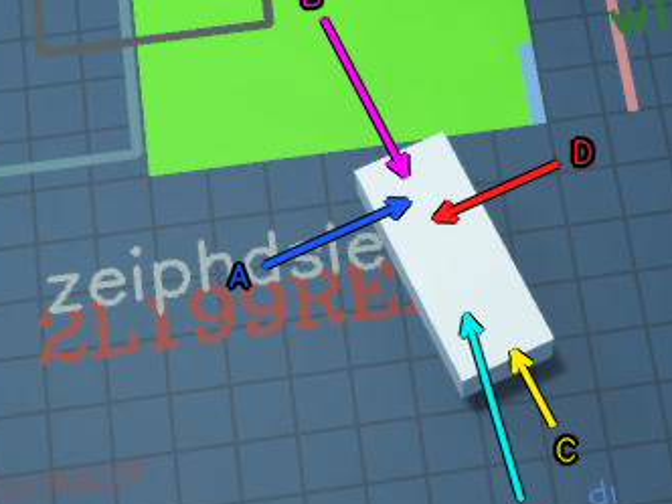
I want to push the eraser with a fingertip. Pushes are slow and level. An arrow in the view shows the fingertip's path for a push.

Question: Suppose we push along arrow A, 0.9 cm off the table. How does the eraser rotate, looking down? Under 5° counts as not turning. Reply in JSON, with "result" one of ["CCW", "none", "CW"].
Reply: {"result": "CW"}
